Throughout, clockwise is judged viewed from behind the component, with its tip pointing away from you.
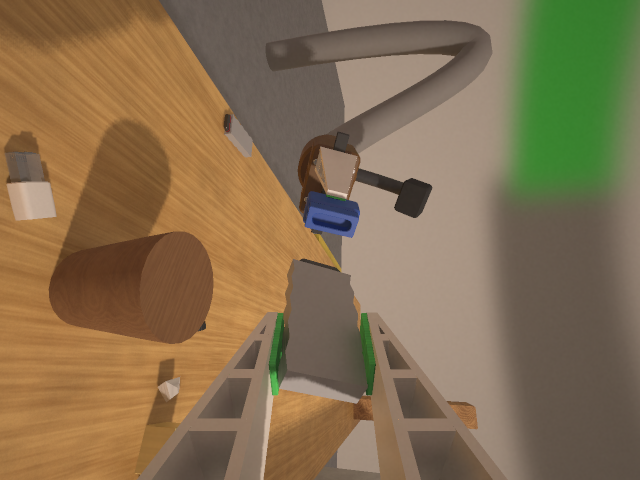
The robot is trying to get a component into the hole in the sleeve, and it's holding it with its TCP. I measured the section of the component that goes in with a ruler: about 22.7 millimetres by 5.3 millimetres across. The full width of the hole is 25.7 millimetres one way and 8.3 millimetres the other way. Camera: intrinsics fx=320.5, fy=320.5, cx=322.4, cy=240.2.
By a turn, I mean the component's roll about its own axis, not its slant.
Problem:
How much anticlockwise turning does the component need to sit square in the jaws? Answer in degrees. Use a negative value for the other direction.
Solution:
20

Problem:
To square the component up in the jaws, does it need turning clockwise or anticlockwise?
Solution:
anticlockwise
